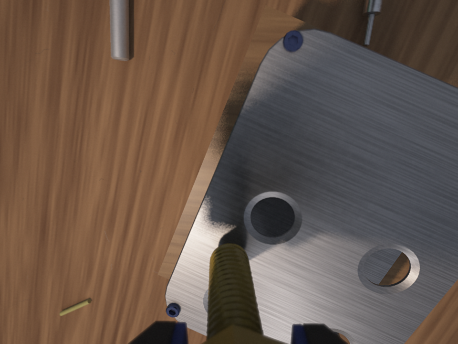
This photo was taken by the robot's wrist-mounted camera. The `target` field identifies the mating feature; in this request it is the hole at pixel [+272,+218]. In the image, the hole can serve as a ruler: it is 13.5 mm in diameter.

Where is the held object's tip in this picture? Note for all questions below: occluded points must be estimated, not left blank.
(229, 259)
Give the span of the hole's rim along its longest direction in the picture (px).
45
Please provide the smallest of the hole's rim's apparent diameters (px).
41
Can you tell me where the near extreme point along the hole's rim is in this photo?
(274, 198)
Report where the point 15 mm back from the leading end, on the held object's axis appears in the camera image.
(231, 295)
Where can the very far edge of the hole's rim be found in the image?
(270, 238)
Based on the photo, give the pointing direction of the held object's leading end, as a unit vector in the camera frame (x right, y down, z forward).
[-0.05, -0.24, 0.97]
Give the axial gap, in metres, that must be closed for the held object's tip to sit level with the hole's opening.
0.0039 m
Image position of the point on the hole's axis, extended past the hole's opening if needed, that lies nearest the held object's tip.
(273, 225)
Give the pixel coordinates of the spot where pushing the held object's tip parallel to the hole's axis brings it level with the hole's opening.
(230, 252)
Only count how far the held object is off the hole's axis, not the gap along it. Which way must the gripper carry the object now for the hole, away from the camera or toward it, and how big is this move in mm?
Toward the camera, 13.0 mm.
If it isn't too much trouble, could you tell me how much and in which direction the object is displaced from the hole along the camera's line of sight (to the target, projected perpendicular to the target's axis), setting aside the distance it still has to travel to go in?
13.0 mm away from the camera
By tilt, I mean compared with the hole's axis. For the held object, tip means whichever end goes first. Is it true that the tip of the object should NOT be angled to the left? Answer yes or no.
yes
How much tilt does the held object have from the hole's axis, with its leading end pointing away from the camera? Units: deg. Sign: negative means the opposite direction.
1
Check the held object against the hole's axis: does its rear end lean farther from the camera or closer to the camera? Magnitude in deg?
1° closer
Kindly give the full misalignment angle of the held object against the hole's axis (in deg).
9
